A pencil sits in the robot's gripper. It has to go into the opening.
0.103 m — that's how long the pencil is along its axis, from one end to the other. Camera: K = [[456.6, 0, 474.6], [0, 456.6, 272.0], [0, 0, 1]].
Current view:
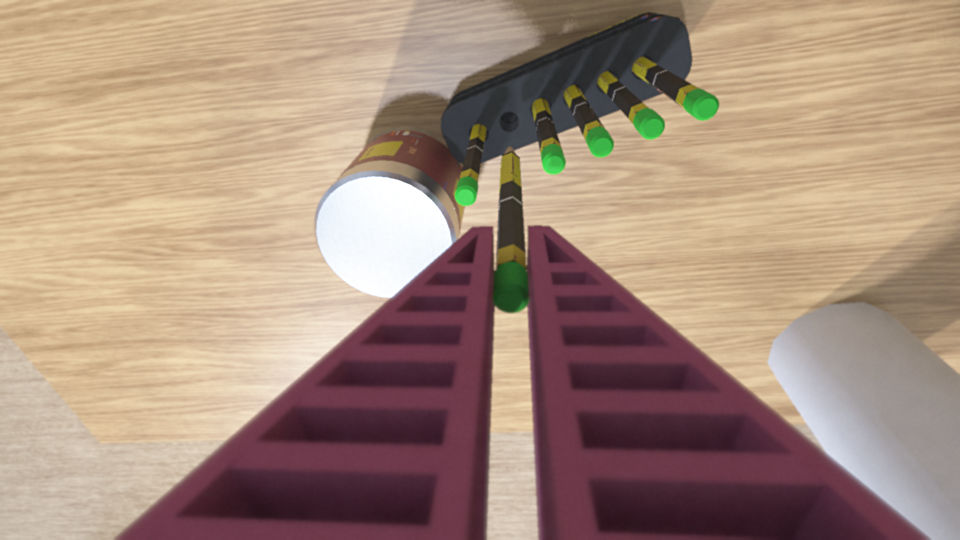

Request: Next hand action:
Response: It's lined up and straight, so push it straight in.
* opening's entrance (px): [509, 121]
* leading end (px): [510, 146]
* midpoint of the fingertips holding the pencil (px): [510, 260]
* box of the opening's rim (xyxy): [499, 111, 518, 131]
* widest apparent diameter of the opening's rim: 20 px
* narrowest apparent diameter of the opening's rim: 19 px
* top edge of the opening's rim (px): [509, 111]
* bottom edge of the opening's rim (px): [508, 131]
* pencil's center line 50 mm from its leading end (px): [510, 197]
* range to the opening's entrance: 22.0 cm
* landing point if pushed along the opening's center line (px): [510, 121]
